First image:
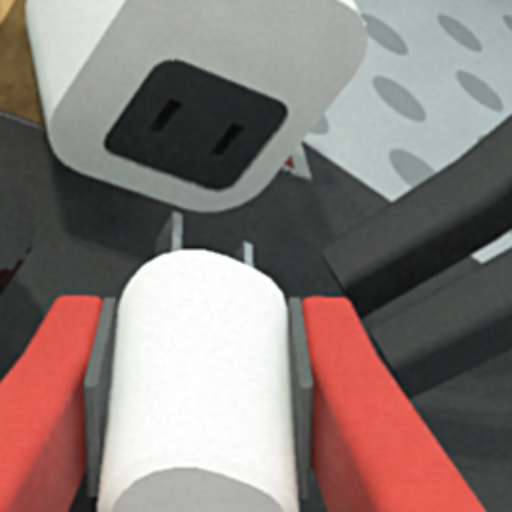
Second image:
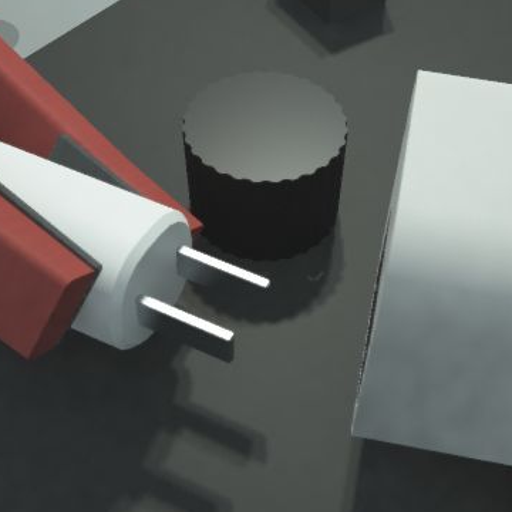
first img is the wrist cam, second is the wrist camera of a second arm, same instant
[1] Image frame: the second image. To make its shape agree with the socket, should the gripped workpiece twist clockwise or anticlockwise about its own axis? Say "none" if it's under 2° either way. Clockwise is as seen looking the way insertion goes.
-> Clockwise

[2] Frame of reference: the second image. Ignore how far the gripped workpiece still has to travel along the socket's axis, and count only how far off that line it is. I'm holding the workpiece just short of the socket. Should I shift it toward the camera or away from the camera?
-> I should shift it toward the camera.

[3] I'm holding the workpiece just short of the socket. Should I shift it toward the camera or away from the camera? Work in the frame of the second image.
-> I should shift it toward the camera.

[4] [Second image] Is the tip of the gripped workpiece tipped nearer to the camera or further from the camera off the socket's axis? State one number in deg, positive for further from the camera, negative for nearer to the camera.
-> -9

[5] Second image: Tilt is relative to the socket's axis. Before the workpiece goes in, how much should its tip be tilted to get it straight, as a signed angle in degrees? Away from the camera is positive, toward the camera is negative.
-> +9°

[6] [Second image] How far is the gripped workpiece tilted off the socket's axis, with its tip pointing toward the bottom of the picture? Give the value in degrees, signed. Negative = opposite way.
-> 12

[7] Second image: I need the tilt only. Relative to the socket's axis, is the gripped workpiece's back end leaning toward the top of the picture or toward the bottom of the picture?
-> Up

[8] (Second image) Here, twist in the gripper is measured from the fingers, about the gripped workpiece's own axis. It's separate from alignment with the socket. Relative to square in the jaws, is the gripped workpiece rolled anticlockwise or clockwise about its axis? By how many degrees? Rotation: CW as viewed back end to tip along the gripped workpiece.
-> 28° clockwise

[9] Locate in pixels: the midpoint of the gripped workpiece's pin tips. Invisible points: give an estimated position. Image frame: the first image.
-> (204, 240)

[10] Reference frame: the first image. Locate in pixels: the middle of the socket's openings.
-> (196, 129)

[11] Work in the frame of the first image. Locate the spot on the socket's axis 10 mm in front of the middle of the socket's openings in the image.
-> (209, 167)

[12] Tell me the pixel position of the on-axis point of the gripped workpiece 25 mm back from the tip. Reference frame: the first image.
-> (202, 341)

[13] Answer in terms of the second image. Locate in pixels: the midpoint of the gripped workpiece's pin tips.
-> (251, 322)

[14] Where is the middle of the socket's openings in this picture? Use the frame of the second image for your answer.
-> (373, 306)

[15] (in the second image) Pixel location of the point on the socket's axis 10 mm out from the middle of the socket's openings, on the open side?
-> (310, 295)

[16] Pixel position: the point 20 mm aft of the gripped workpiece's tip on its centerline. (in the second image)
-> (147, 278)

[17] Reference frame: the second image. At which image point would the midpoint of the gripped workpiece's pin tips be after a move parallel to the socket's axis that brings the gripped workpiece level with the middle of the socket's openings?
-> (366, 343)

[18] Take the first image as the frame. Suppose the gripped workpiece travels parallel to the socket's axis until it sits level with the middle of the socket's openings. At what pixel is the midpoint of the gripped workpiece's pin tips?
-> (181, 164)

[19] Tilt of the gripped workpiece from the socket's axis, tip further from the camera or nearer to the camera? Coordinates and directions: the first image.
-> Further

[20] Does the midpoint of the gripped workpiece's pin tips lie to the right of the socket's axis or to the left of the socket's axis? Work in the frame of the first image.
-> Left

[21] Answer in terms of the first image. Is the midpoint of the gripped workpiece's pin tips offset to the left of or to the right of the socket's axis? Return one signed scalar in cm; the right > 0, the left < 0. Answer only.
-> -0.4
